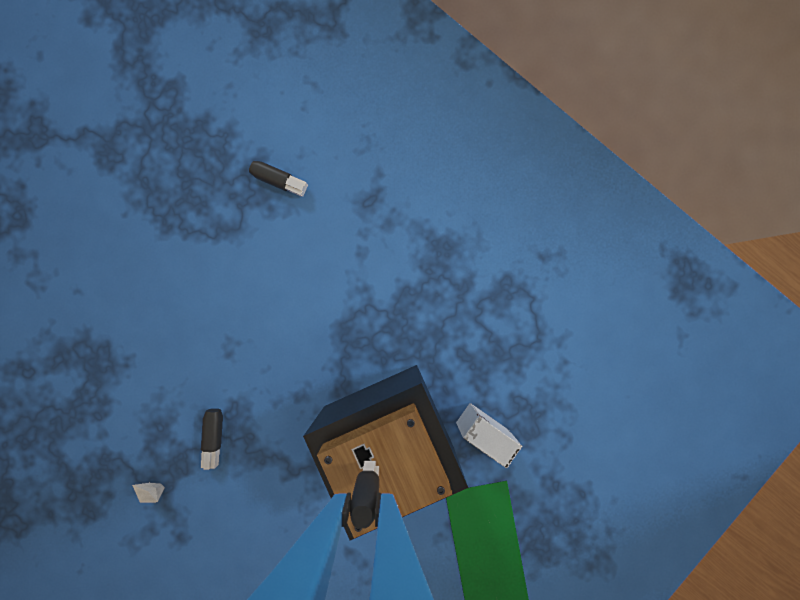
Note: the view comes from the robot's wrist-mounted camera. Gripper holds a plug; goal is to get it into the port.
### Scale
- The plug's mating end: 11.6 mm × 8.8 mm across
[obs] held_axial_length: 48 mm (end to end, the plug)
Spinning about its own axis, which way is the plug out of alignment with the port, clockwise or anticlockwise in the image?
It's out clockwise.
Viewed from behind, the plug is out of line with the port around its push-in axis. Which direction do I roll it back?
Counterclockwise
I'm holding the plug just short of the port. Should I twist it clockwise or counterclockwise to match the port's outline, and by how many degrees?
Counterclockwise, 24 degrees.
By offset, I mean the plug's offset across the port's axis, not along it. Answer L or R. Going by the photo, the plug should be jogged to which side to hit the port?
L
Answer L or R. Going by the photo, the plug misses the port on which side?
R
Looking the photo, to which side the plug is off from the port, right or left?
Right
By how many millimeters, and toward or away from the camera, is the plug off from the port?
7 mm away from the camera.
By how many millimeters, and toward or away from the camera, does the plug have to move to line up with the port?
7 mm toward the camera.
